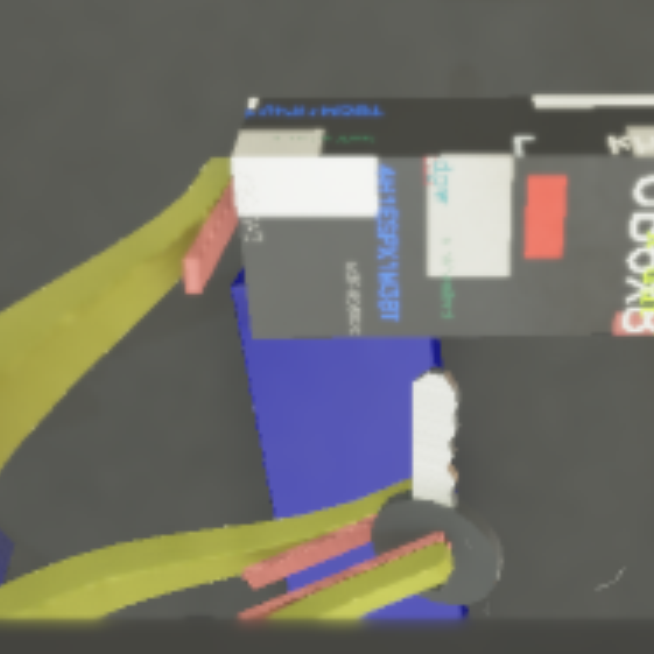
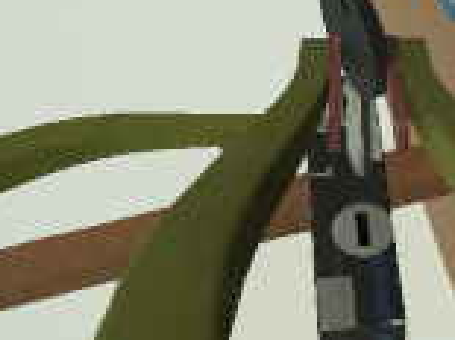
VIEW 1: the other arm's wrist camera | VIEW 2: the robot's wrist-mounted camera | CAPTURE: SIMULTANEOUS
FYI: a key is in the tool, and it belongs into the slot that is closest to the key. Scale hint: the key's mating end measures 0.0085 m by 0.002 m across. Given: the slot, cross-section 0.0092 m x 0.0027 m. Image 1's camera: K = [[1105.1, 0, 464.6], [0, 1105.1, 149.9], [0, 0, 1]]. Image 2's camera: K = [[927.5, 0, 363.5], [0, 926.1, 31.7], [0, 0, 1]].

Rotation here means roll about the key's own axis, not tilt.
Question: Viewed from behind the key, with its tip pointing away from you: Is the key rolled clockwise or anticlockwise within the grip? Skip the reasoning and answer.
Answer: anticlockwise
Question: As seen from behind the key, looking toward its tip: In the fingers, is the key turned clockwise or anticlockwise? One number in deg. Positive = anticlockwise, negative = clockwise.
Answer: 25
